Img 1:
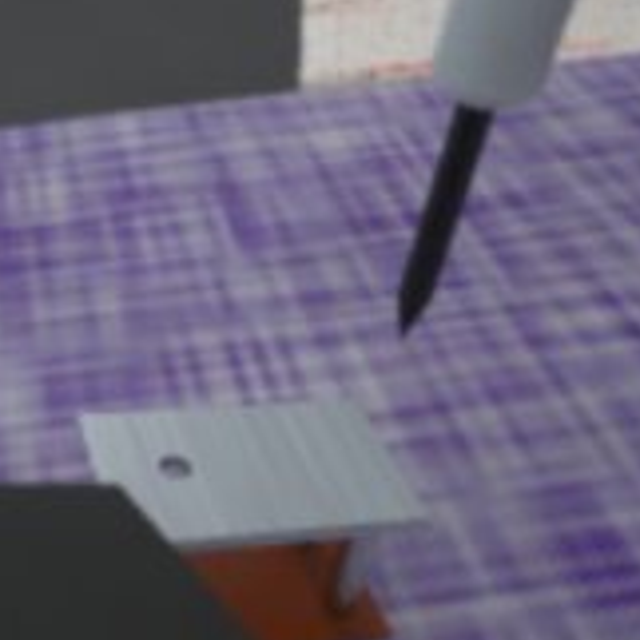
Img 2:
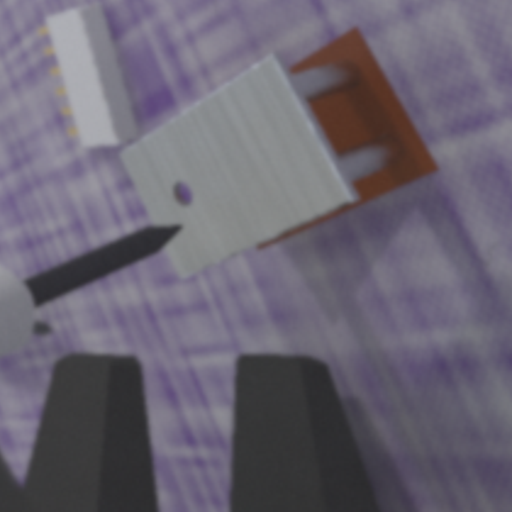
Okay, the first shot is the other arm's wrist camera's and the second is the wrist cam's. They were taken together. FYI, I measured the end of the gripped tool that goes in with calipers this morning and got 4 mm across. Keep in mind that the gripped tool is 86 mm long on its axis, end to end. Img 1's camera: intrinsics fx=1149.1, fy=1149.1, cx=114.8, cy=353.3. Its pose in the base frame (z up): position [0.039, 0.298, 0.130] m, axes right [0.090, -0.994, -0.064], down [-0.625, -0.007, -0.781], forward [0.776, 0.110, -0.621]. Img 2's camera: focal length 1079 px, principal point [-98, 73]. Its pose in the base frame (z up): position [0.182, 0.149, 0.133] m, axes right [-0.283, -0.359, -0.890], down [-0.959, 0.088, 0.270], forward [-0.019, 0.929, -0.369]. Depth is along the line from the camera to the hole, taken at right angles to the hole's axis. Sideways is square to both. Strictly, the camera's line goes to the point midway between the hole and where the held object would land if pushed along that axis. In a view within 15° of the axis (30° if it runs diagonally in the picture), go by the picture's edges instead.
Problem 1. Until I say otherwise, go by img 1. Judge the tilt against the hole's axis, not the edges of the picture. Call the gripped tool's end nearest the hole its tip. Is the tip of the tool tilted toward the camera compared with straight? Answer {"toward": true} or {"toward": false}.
{"toward": false}

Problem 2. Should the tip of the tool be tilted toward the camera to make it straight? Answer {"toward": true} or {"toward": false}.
{"toward": true}

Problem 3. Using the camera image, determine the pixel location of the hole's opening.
[175, 467]

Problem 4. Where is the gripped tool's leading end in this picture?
[401, 337]

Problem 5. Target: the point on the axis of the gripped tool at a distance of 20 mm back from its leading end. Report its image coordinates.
[450, 186]

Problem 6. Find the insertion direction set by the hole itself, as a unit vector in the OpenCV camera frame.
[-0.12, 0.80, 0.58]

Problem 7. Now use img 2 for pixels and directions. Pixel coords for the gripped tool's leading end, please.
[181, 226]

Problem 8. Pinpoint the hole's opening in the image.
[182, 193]

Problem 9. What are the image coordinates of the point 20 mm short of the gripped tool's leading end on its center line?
[77, 272]

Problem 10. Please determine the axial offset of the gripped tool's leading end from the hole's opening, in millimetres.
24

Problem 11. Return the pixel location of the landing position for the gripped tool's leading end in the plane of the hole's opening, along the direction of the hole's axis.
[289, 184]

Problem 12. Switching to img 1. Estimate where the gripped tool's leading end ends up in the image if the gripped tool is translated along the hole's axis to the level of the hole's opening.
[350, 491]

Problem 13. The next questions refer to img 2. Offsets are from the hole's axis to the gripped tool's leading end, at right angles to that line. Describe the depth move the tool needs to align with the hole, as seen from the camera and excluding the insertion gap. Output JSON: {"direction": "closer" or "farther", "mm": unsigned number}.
{"direction": "farther", "mm": 22}

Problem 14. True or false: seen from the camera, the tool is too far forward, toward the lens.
True
